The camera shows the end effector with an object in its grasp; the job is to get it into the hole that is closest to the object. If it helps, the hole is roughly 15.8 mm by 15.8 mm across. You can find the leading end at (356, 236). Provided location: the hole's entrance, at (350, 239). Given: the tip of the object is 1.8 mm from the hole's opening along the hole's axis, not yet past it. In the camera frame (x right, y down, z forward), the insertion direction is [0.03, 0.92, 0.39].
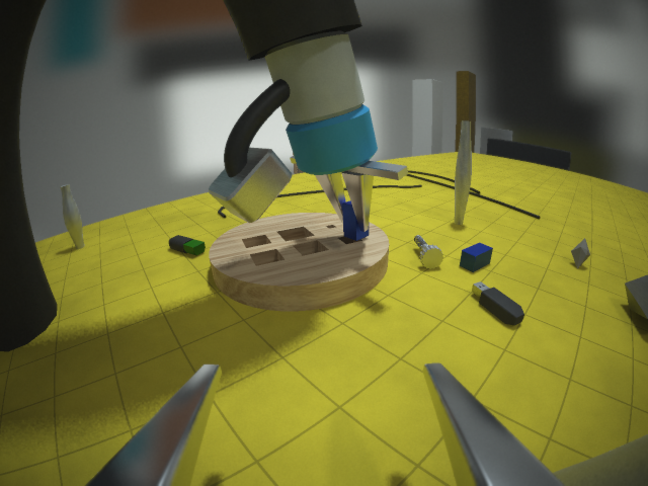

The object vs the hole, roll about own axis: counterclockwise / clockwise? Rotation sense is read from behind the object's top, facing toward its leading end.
Counterclockwise
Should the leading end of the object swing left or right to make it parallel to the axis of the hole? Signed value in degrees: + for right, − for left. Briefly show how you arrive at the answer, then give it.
Leading end at (356, 236)
10 mm back along its center line: (356, 225)
If it were straight, that would be at (356, 225)
The difference has a component of 0.4 px left
At about 1.21 px/mm, that's 0.4 / 1.21 = 0.3 mm
Its top leans asin(0.3 / 10) = 2° that way, so its leading end points right
So: -2
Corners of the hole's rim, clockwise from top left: (337, 237), (353, 234), (363, 240), (346, 244)
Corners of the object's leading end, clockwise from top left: (344, 236), (356, 231), (368, 235), (356, 241)
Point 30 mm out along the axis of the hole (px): (349, 204)
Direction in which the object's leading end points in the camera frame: [0.07, 0.91, 0.40]
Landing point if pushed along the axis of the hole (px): (356, 238)
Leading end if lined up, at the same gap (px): (350, 237)
